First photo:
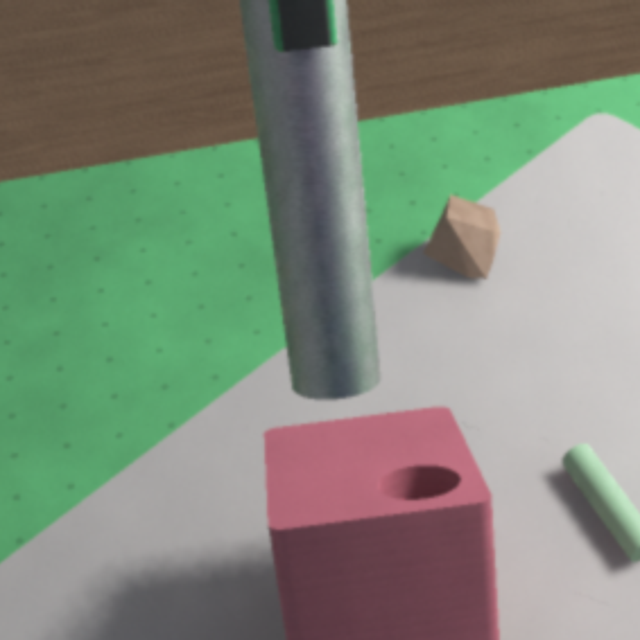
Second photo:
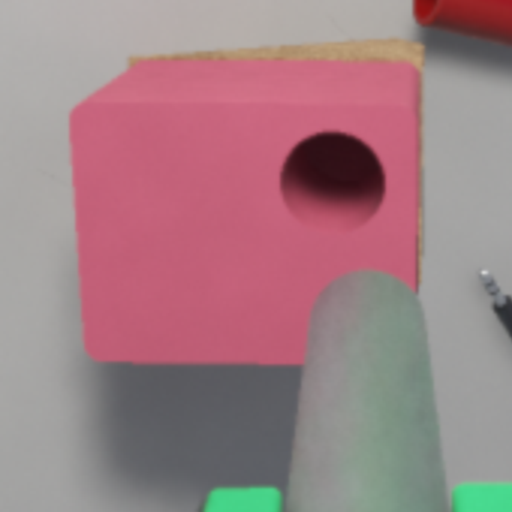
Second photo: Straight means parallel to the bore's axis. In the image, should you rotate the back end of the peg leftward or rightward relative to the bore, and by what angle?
Leftward, 2.8°
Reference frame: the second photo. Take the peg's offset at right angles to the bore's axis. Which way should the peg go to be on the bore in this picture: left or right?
left
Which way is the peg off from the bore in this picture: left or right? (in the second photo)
right
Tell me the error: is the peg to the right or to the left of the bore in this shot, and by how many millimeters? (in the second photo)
To the right, 12.7 millimeters
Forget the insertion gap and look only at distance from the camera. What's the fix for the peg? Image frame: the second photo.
Move it toward the camera.
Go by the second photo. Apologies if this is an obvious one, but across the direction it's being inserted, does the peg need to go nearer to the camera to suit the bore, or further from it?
nearer
